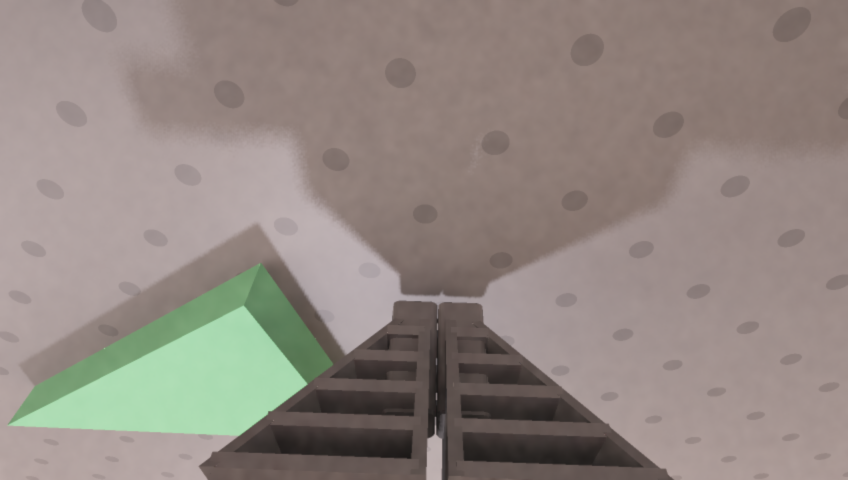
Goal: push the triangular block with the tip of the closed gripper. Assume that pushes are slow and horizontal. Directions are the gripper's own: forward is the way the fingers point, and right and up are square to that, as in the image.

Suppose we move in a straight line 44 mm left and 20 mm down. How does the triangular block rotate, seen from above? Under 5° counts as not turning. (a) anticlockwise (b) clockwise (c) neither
c

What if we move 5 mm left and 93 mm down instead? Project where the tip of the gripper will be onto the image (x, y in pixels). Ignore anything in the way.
[416, 478]
